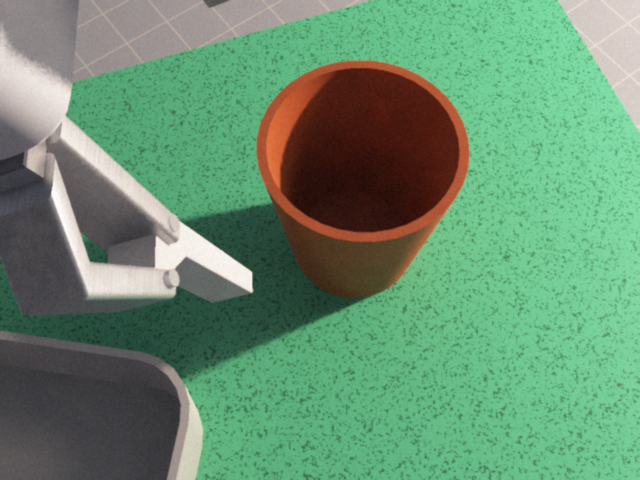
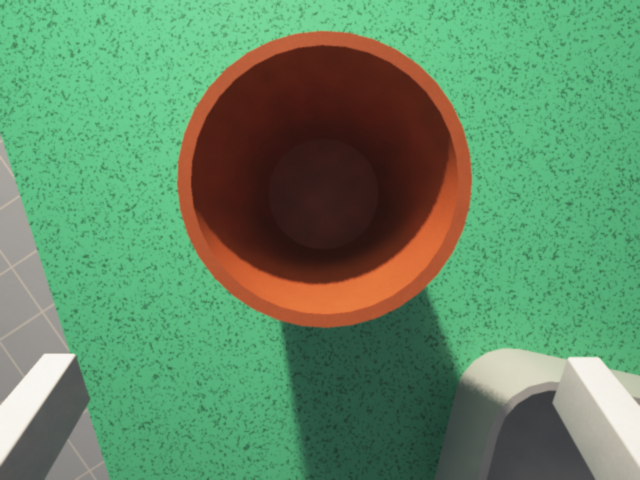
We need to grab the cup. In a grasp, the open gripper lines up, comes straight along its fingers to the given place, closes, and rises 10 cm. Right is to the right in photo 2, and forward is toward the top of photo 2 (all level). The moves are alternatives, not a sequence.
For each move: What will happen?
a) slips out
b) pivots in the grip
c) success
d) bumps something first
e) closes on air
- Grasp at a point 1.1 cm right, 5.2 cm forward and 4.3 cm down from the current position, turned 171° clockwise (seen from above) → c
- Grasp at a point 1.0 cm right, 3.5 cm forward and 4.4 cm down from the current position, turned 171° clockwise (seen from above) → c
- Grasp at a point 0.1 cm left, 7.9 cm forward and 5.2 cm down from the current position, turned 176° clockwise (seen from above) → a
